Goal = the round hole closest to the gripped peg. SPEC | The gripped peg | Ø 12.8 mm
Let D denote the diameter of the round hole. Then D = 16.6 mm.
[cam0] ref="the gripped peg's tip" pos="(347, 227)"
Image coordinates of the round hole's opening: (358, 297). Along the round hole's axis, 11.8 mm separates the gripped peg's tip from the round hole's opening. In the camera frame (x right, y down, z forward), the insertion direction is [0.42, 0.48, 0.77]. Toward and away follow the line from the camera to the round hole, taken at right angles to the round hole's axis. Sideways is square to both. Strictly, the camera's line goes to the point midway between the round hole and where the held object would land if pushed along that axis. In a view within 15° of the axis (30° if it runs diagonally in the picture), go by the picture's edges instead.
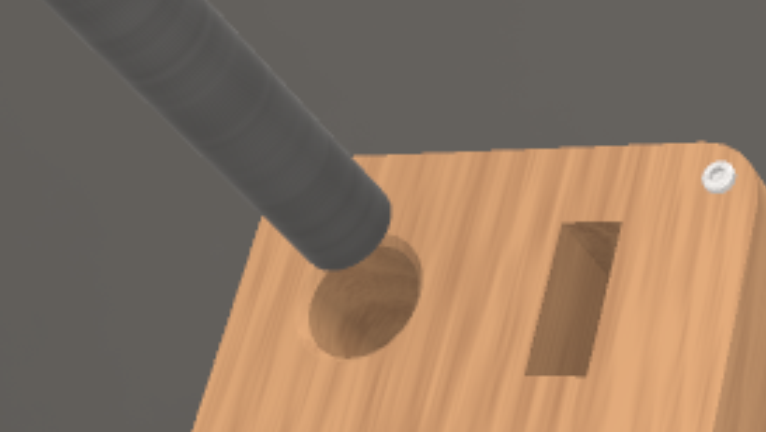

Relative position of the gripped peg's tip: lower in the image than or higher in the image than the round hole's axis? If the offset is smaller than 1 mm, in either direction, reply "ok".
higher

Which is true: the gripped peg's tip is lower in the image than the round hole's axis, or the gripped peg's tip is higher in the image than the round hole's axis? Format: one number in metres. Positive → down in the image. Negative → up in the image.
-0.0056

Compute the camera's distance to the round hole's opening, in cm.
24.5 cm

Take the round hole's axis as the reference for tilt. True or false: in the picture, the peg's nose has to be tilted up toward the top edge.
True

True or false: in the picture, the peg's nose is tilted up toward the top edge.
False

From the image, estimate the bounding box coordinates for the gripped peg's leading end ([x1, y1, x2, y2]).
[303, 184, 391, 270]

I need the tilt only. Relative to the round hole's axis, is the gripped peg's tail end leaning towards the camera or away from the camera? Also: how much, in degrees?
2° away

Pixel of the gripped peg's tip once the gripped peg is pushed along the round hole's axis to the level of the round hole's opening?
(393, 271)

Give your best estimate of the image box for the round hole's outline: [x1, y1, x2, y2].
[303, 241, 413, 353]

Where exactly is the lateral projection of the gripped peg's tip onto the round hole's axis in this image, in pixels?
(311, 254)

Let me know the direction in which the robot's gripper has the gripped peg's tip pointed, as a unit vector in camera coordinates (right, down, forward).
[0.42, 0.52, 0.74]

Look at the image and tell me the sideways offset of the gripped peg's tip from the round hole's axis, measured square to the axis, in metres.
0.0057
